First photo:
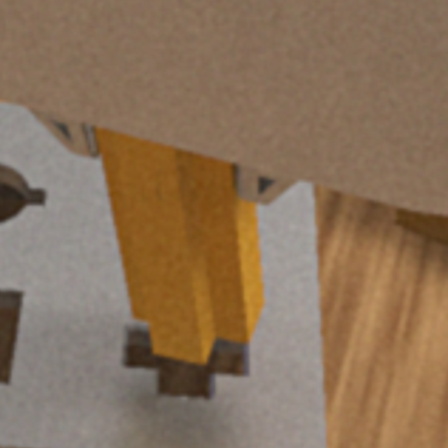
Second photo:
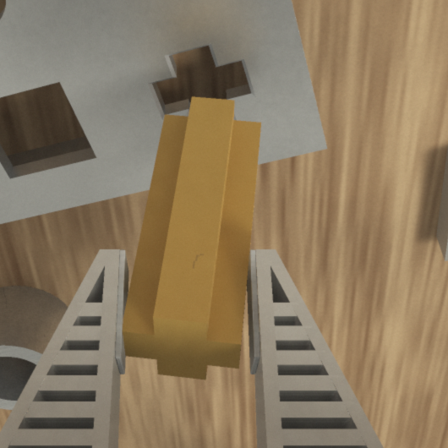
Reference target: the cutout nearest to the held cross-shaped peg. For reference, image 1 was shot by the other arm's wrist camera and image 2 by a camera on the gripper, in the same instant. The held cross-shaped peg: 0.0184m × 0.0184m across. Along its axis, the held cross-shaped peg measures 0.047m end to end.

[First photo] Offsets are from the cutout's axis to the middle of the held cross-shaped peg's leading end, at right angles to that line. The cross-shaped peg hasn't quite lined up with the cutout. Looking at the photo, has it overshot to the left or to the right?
It has overshot to the right.
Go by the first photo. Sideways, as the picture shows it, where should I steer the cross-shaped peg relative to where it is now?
Further left
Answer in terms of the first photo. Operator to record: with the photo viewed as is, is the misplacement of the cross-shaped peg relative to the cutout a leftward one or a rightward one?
Rightward
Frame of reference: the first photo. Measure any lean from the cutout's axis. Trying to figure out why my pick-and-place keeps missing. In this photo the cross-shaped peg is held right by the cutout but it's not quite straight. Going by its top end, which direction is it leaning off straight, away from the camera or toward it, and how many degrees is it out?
Toward the camera, 7°
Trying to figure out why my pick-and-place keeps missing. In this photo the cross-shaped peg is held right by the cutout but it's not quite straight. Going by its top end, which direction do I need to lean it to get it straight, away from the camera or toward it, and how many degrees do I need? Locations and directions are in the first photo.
Away from the camera, 7°
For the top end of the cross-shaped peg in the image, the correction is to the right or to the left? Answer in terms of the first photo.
right
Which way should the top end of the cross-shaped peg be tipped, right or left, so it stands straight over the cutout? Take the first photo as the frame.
It should be tipped right.
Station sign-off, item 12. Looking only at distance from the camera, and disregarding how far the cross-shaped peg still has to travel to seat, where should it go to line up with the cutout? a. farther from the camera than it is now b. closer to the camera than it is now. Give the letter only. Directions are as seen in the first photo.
a
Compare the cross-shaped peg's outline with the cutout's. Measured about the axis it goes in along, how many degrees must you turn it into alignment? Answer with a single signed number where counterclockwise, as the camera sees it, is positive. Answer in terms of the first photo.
+17 degrees
